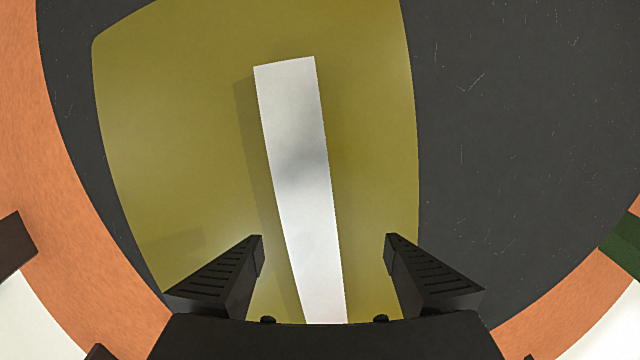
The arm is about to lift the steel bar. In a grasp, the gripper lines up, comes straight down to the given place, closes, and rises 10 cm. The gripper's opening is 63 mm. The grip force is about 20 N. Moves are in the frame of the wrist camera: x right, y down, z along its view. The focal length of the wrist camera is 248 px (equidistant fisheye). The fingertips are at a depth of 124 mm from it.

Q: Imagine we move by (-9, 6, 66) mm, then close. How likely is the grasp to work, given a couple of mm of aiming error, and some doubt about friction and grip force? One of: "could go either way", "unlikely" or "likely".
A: could go either way

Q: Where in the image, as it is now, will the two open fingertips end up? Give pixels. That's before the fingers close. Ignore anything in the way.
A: (270, 231) and (351, 231)

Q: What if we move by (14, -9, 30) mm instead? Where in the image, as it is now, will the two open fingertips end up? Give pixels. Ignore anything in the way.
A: (295, 221) and (393, 219)

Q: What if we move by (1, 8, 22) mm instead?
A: (273, 249) and (376, 248)

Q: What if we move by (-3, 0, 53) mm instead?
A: (276, 227) and (362, 227)

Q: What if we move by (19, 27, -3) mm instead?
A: (299, 297) and (414, 291)

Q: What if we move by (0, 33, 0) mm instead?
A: (266, 301) and (380, 300)

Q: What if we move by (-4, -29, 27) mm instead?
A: (266, 190) and (367, 188)

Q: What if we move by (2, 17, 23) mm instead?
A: (275, 262) and (376, 261)
